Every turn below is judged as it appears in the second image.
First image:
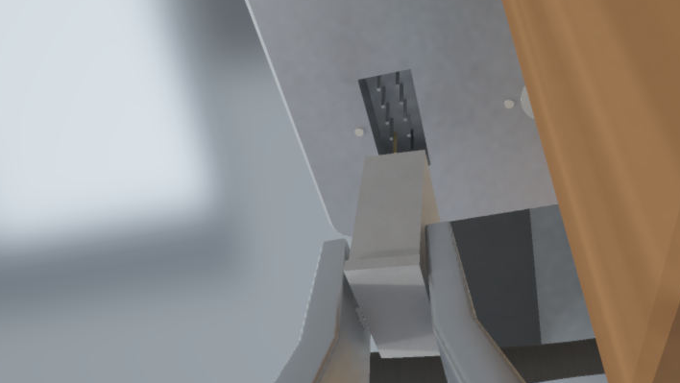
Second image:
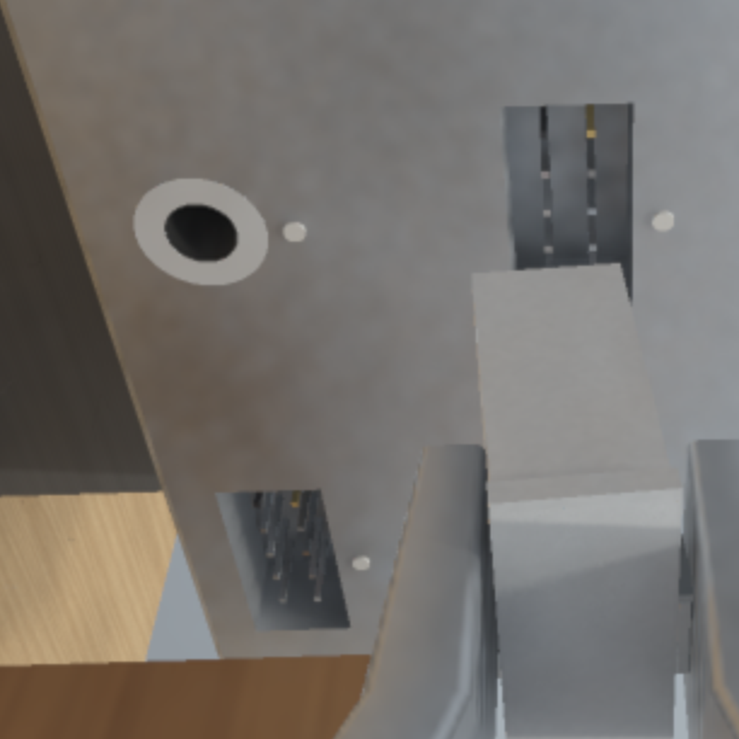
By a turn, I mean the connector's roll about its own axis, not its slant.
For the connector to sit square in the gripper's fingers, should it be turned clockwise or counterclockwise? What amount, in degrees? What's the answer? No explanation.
Counterclockwise, 0.1 deg
